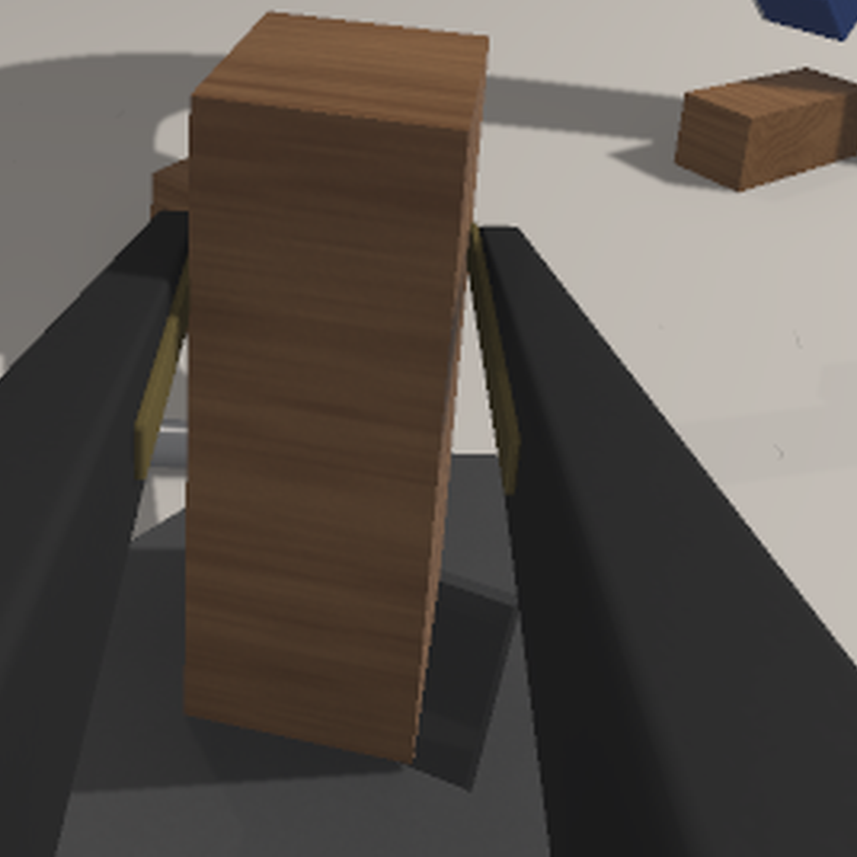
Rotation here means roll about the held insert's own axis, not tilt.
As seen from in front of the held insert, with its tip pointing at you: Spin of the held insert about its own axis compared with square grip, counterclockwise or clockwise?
counterclockwise
